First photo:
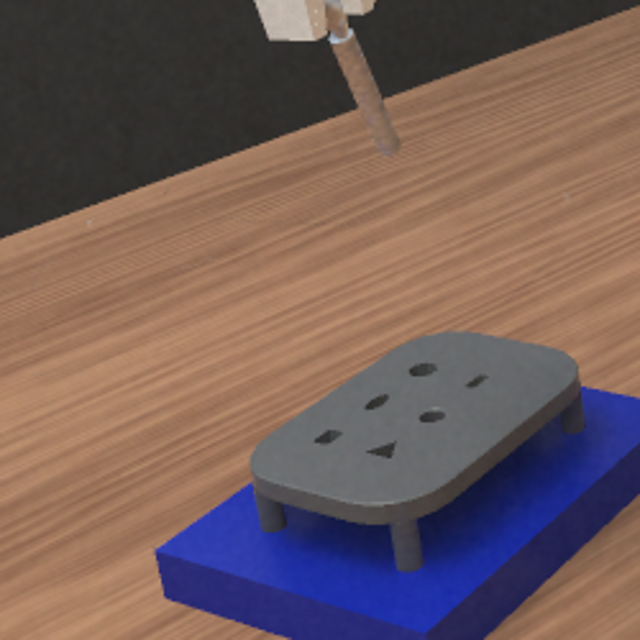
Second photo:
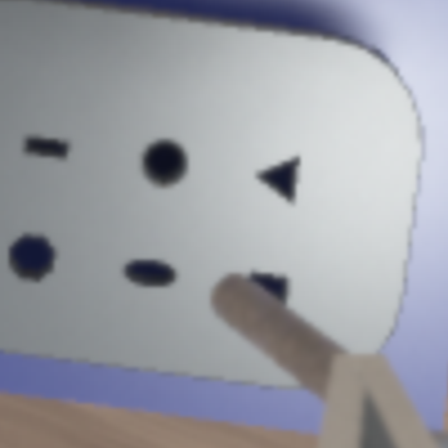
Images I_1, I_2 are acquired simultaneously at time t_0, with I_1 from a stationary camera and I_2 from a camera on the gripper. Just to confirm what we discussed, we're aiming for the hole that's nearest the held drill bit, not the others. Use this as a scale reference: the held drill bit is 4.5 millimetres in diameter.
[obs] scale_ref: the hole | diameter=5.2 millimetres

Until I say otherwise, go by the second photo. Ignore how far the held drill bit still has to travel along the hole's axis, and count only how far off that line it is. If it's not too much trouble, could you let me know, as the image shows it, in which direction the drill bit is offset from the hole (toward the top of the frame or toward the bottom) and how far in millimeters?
Toward the top of the frame, 2.3 mm
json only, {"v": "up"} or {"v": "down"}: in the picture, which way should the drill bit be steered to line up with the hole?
{"v": "down"}
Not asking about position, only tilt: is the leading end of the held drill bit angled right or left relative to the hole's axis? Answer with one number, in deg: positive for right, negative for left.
-20
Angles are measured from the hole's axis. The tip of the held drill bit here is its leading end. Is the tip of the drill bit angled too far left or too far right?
Too far left
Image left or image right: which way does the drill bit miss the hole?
Image right
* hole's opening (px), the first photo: [432, 415]
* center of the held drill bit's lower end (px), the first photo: [390, 149]
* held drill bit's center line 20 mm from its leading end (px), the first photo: [353, 63]
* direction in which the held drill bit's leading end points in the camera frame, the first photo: [0.24, 0.75, 0.61]
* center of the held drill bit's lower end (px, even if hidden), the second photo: [230, 295]
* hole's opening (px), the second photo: [164, 163]
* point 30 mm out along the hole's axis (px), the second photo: [176, 234]
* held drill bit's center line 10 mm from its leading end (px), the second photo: [278, 332]
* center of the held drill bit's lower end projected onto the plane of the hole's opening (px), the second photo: [193, 144]
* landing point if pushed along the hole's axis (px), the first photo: [432, 425]
